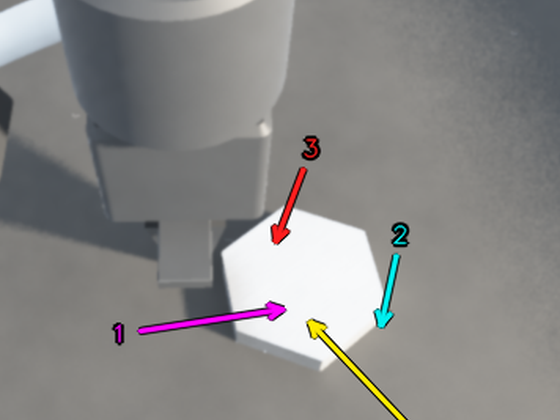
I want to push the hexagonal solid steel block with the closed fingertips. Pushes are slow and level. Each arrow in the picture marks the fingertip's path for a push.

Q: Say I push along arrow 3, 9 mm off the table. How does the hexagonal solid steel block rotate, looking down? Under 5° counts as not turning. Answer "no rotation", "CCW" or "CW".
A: CCW
